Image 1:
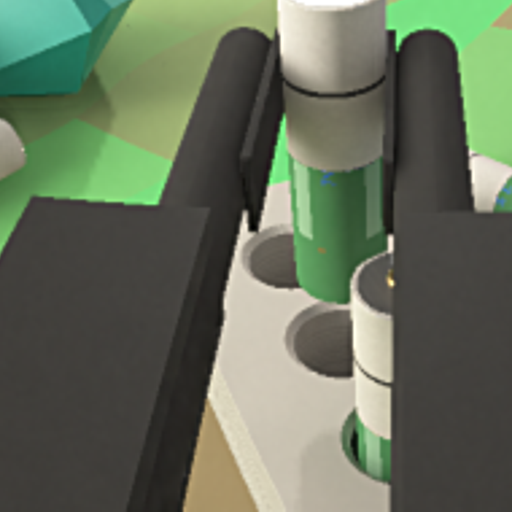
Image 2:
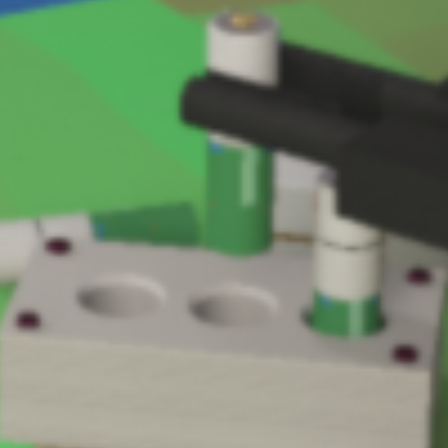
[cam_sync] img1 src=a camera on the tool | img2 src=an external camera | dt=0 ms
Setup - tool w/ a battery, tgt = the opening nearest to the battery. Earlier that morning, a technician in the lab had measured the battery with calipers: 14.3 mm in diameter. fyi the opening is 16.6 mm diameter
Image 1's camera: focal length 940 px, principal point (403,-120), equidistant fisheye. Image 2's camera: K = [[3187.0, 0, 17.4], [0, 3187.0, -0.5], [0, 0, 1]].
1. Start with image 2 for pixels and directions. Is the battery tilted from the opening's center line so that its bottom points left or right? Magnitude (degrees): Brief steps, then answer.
Bottom at (239,242)
50 mm back along its center line: (244,22)
If it were straight, that would be at (244,22)
The difference has a component of 0.0 px left
At about 4.94 px/mm, that's 0.0 / 4.94 = 0.0 mm
Its upper end leans asin(0.0 / 50) = 0° that way
Final answer: 0 degrees
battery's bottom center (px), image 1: (342,275)
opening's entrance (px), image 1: (343,337)
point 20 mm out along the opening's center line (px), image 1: (338,247)
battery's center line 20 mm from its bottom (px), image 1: (338,173)
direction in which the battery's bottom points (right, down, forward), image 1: [0.00, 0.95, 0.30]
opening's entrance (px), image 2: (233,306)
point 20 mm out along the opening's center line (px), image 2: (235,220)
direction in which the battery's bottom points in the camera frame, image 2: [0.00, 0.92, 0.38]
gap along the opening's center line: 14.9 mm
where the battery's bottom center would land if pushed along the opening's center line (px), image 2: (237,306)
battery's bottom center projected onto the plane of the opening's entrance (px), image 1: (346,340)
